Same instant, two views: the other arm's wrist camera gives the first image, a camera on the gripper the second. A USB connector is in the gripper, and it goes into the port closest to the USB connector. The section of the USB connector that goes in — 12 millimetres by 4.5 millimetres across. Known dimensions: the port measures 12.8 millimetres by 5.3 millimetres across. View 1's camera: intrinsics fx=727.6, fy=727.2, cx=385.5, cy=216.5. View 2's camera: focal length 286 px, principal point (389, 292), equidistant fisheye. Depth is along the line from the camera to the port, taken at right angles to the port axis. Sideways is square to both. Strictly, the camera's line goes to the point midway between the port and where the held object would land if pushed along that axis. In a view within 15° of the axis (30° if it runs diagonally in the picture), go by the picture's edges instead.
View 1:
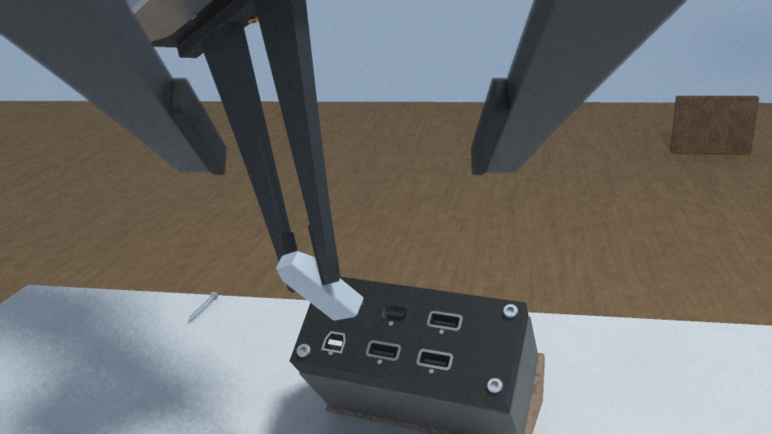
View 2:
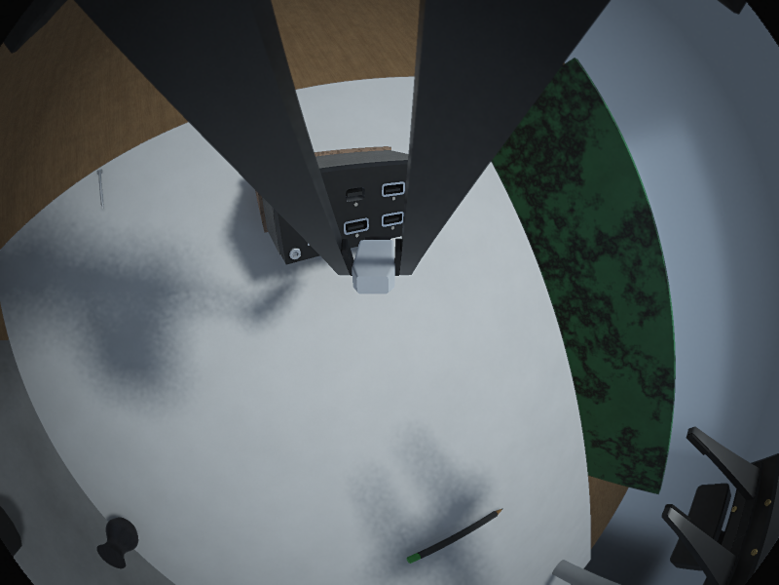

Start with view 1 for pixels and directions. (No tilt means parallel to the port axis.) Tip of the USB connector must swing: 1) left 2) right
1

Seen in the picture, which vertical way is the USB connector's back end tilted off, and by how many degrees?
Up, 14°

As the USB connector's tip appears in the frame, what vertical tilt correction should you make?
Tip tilted up
